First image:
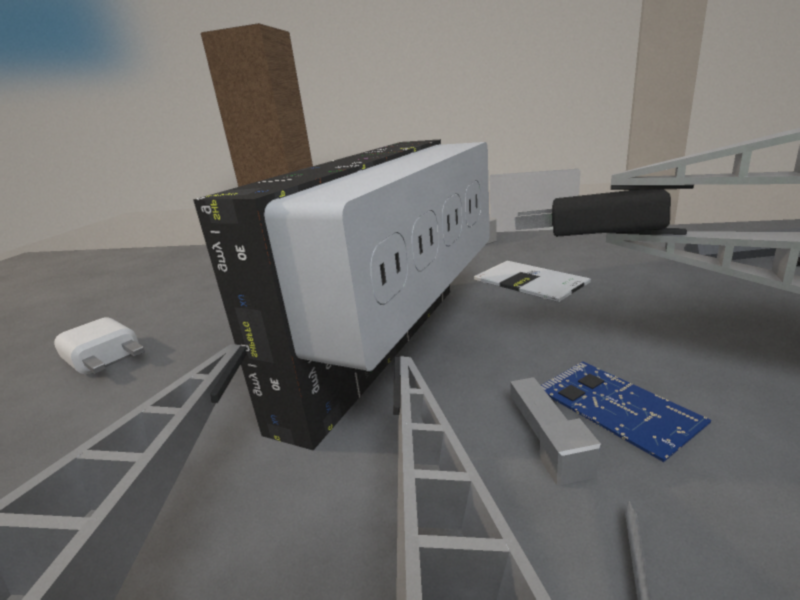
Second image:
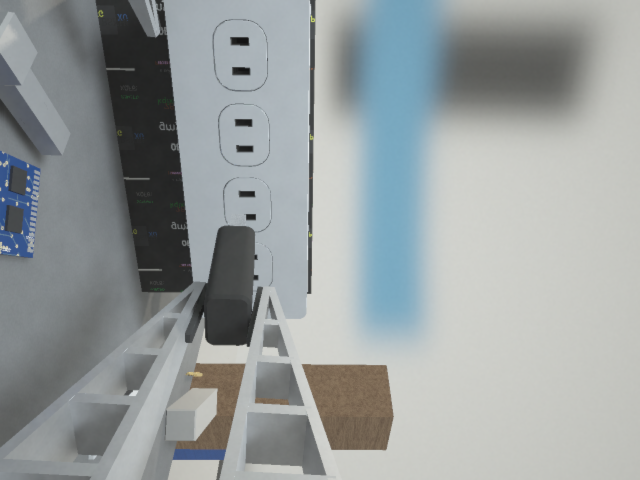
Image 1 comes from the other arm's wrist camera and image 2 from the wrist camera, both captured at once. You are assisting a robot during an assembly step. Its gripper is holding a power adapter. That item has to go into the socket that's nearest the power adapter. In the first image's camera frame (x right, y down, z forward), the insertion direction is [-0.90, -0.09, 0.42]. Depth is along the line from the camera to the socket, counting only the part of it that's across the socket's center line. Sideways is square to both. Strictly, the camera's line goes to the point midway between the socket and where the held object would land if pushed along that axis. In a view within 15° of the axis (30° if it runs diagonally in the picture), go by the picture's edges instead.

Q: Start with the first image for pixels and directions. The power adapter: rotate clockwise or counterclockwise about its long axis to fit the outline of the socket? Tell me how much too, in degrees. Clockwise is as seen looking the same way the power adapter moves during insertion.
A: 4° counterclockwise
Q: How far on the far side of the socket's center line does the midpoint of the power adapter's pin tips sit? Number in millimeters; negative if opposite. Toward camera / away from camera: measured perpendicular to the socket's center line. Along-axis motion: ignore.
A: -2.5
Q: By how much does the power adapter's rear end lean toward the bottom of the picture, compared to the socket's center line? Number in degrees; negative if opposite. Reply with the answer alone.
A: -6
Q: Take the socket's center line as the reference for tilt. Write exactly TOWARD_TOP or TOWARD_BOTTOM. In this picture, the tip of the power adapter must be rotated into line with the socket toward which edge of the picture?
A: TOWARD_TOP
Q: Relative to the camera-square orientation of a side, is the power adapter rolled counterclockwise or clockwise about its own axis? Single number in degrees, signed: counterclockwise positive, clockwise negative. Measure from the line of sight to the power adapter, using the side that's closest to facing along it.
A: 10
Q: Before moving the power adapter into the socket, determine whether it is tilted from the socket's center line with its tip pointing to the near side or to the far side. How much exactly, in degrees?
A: 5° to the near side
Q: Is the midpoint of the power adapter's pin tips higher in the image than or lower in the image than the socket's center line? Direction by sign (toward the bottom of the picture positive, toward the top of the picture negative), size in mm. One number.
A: 0.0
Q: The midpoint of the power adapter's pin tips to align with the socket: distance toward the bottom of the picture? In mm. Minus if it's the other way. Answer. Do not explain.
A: 0.0
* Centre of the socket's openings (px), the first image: (452, 219)
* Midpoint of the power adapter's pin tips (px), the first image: (516, 220)
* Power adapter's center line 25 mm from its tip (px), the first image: (571, 215)
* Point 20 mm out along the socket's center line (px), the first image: (490, 220)
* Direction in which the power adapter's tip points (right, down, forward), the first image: [-0.94, 0.03, 0.35]
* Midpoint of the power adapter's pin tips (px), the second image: (238, 227)
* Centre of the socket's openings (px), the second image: (247, 205)
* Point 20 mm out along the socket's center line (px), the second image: (241, 220)
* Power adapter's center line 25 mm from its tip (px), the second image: (235, 258)
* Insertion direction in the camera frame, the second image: [-0.01, -0.41, 0.91]
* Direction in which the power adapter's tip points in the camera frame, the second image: [-0.09, -0.52, 0.85]
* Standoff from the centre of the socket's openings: 33.4 mm
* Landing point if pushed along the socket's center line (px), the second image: (248, 201)
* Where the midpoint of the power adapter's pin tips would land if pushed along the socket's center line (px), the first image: (451, 219)
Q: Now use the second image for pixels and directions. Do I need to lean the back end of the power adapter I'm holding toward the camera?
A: Yes.
